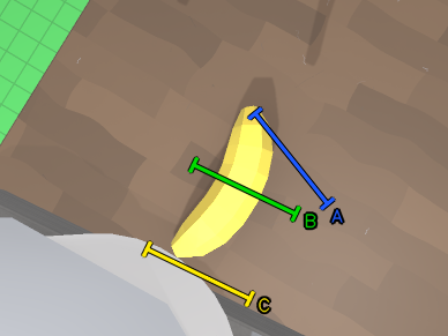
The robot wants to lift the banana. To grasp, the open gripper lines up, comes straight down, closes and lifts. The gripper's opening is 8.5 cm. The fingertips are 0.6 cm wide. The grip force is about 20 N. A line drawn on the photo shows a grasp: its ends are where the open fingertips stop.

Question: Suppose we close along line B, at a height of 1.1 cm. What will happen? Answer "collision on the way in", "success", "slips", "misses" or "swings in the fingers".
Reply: success
